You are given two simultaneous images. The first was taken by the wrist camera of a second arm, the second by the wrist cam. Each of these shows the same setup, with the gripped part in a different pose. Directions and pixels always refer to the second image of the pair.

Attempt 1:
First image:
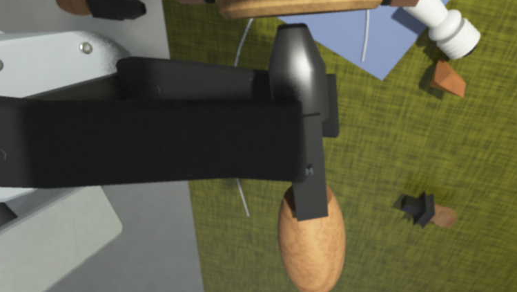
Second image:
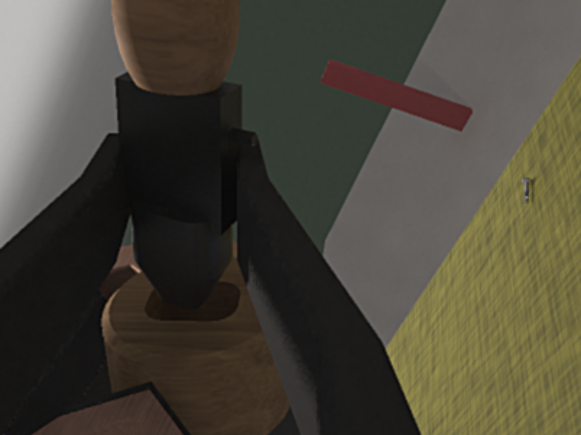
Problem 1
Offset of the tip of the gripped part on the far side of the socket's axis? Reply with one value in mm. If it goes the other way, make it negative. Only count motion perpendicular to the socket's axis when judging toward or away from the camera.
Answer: -2.3
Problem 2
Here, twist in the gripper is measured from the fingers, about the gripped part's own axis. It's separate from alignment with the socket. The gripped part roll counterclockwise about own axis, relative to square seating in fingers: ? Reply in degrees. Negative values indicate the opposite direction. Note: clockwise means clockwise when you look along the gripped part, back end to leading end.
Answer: -28
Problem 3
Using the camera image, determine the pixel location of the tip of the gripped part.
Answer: (184, 296)
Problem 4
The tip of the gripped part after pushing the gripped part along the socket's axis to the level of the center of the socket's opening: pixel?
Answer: (185, 306)

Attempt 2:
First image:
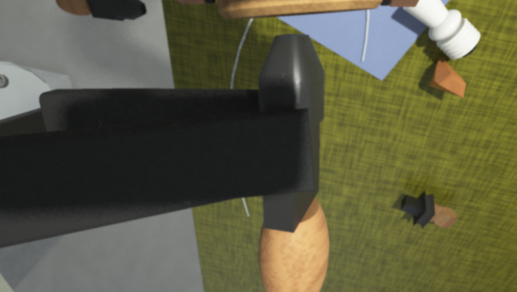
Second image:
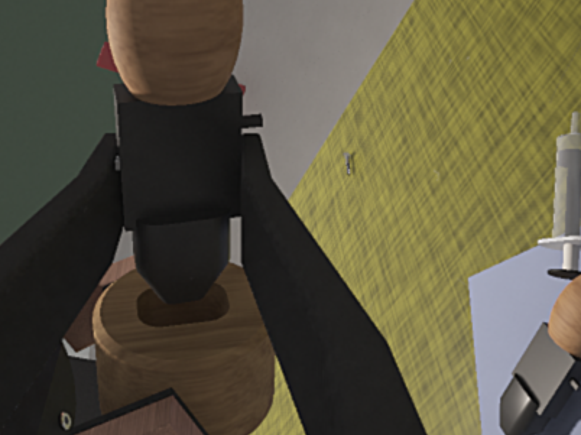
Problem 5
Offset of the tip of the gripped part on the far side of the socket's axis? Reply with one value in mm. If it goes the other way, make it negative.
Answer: -3.2
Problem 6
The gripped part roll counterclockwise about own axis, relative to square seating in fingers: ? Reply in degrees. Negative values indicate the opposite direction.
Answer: 13
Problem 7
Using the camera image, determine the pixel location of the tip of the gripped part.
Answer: (182, 291)
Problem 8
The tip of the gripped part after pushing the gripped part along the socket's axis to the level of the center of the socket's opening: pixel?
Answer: (183, 311)

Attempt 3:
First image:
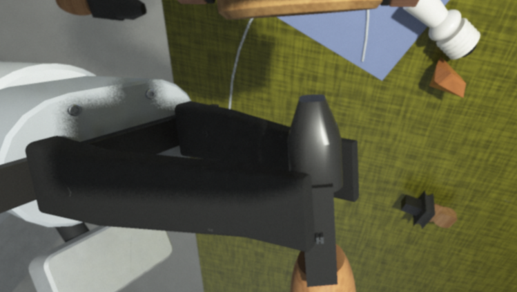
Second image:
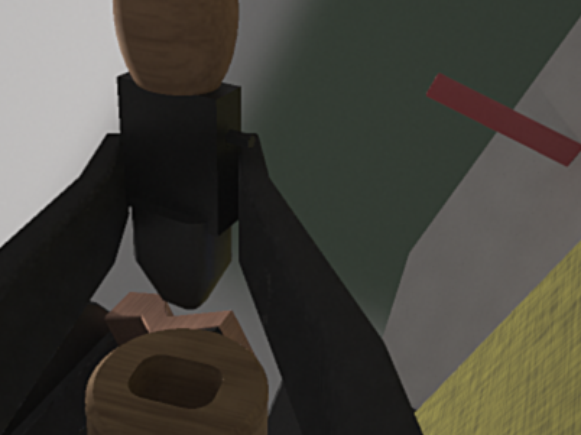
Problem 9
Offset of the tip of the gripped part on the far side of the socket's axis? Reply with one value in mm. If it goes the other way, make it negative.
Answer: -0.6
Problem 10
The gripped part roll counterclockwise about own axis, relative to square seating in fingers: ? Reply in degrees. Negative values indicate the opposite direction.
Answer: -32
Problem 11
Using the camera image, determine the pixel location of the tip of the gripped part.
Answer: (184, 296)
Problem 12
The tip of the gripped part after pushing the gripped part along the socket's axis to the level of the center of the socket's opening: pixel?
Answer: (184, 381)

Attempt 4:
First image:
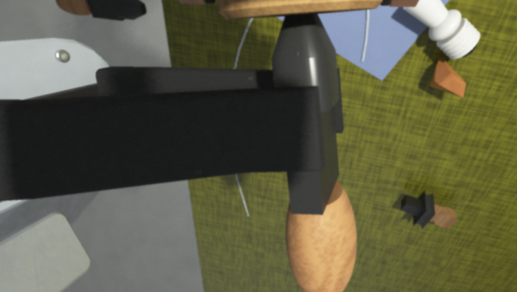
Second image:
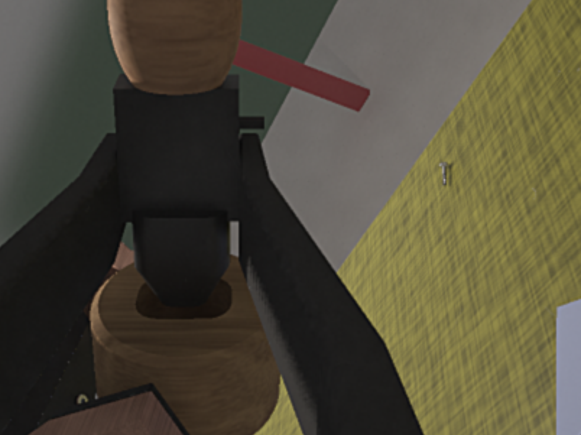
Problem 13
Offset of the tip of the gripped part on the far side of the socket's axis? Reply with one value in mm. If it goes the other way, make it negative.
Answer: 0.0
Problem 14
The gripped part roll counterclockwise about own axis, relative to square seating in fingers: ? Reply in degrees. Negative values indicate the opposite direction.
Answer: 0
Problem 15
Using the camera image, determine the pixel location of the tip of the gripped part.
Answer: (184, 296)
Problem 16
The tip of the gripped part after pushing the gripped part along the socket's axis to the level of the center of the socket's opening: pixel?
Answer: (184, 297)
